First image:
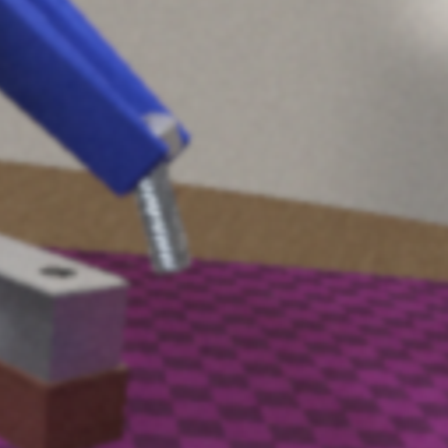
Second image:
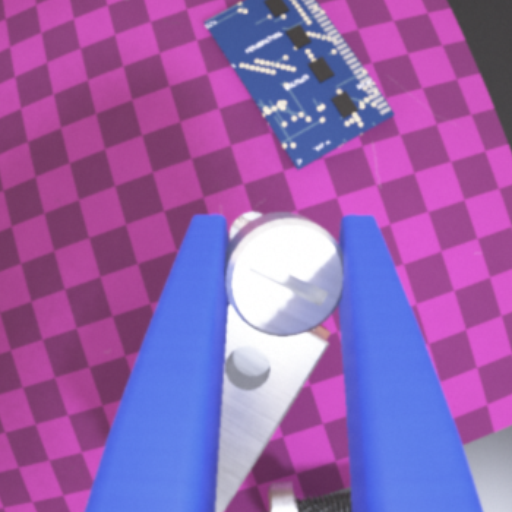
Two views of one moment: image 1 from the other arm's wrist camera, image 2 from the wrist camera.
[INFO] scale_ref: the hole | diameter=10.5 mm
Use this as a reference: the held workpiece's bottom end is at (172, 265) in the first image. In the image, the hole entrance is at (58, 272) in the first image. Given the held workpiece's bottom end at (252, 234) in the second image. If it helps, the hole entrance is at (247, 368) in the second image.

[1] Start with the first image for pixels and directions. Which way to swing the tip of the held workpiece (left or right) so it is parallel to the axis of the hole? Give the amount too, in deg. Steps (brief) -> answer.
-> Tip at (172, 265)
20 mm back along its center line: (153, 191)
If it were straight, that would be at (180, 186)
The difference has a component of 27.5 px left
At about 4.15 px/mm, that's 27.5 / 4.15 = 6.6 mm
Its tail end leans asin(6.6 / 20) = 19° that way, so its tip points right
=> left, 19°

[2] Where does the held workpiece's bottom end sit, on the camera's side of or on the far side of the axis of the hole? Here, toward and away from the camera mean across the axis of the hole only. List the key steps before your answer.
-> Tip at (172, 265), hole at (58, 272)
Gap along the axis ≈ 6.7 mm
Pushed straight in, it lands at (170, 291)
Its miss has a component of 9.5 px towards the camera
Scale that way ≈ 1.06 px/mm
Offset = 9.5 / 1.06 = 9.0 mm
=> camera's side

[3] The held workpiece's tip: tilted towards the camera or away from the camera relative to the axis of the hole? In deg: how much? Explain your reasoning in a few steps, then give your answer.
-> If it were straight, the held workpiece would be seen about 76° from end-on
It's seen about 68° from end-on
Its tail end leans 76 - 68 = 8° towards the camera, so its tip points away from the camera
=> away, 8°
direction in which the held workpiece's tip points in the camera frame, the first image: [0.27, 0.85, 0.45]
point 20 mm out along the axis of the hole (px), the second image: (241, 383)
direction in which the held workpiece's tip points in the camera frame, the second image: [-0.21, -0.25, 0.95]
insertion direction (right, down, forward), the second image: [0.00, 0.04, 1.00]
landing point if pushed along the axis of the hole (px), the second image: (253, 237)
